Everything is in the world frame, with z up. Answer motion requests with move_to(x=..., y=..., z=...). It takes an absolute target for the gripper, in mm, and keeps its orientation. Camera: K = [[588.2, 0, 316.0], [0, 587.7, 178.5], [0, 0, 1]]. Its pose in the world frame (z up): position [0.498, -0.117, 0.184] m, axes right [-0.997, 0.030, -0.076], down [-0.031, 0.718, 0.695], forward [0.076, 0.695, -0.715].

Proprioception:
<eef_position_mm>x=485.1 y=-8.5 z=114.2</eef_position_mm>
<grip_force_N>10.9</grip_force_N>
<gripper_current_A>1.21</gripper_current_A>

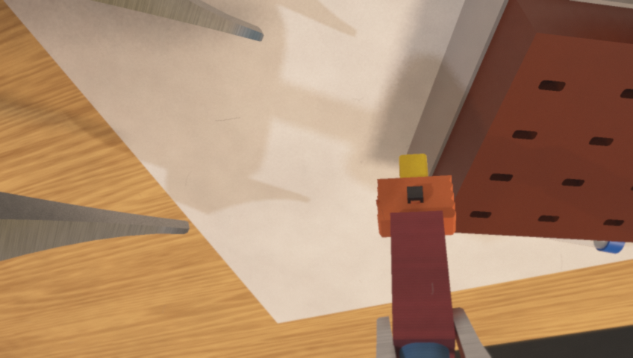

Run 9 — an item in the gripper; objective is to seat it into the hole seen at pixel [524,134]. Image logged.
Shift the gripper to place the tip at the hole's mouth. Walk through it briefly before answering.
Now at x=485.1 y=-8.5 z=114.2
Move by x=-37.7 y=16.0 z=-30.2
x: 485.1 - 37.7 = 447.4
y: -8.5 + 16.0 = 7.5
z: 114.2 - 30.2 = 84.0
Answer: move_to(x=447.4, y=7.5, z=84.0)
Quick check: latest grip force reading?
10.9 N
